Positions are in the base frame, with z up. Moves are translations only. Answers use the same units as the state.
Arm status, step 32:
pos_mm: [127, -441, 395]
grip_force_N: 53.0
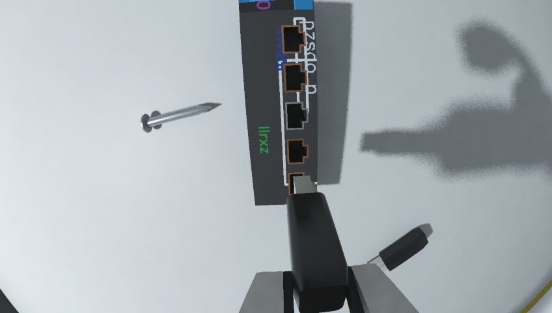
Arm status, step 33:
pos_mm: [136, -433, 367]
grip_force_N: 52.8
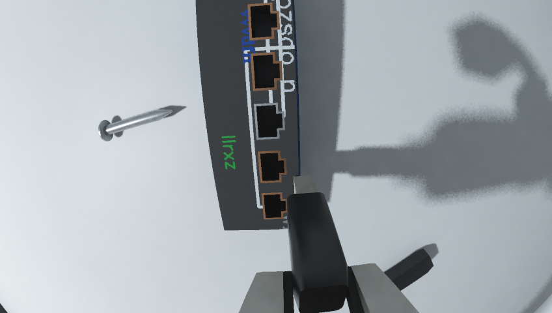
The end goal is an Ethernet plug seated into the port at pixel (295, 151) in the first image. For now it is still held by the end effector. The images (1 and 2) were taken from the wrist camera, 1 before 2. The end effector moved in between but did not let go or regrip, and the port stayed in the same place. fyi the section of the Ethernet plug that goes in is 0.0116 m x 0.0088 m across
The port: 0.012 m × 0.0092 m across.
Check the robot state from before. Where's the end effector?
[136, -433, 367]
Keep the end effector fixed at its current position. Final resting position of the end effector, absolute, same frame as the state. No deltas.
[136, -433, 367]
